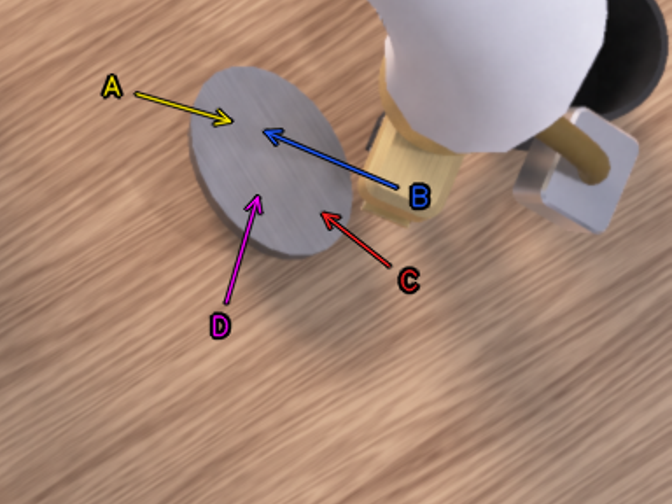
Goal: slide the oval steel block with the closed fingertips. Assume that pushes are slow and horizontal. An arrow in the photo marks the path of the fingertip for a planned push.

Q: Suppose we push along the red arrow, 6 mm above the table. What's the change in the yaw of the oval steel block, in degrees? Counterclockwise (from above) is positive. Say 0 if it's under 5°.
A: 0
